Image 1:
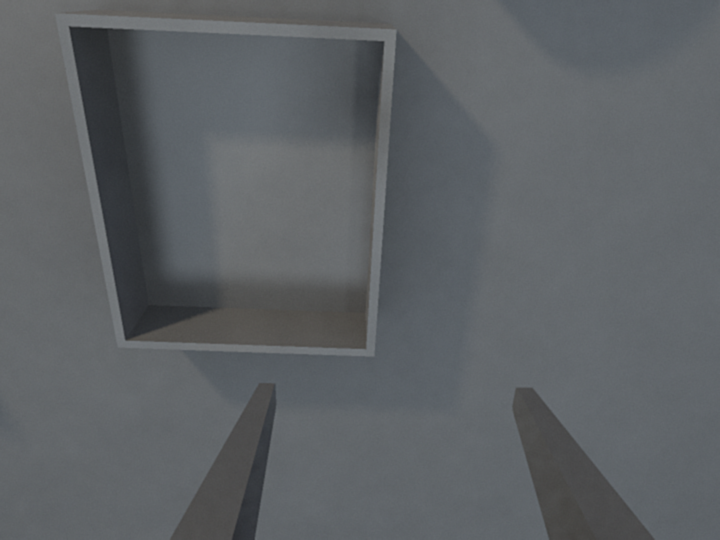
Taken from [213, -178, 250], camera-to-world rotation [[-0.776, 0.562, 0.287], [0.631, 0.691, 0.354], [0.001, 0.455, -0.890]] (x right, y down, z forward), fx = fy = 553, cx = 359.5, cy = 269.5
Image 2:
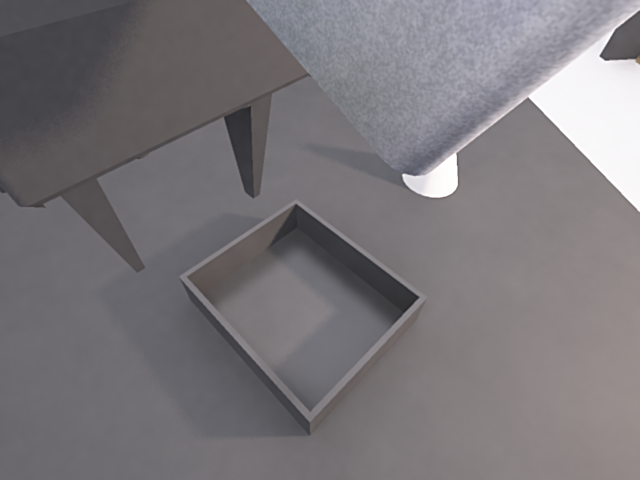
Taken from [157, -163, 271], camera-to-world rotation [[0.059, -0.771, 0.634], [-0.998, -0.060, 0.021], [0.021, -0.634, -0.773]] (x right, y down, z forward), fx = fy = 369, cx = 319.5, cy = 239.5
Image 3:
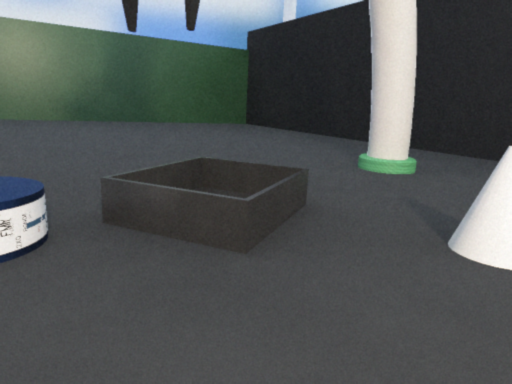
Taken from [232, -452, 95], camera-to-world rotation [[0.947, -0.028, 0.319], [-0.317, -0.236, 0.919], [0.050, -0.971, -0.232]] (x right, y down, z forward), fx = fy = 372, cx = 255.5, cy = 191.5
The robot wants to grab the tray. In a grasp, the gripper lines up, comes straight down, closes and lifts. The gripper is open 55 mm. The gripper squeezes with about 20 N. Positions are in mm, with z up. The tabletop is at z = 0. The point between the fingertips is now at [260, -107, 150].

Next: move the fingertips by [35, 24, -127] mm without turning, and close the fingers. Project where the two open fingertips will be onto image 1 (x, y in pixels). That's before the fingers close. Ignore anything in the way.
[293, 285] and [410, 287]

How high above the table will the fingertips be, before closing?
23 mm

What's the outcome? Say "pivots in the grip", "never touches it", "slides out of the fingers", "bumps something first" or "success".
success

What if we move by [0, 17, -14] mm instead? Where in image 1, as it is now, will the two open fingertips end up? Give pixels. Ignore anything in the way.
[326, 397] and [534, 400]

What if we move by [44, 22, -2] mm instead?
[215, 519] and [418, 522]

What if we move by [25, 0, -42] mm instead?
[236, 343] and [413, 346]

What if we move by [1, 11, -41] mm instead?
[317, 329] and [497, 333]

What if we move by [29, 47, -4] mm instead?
[316, 536] and [510, 539]

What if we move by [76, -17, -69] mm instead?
[119, 344] and [267, 346]

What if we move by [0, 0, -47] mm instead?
[296, 293] and [476, 296]
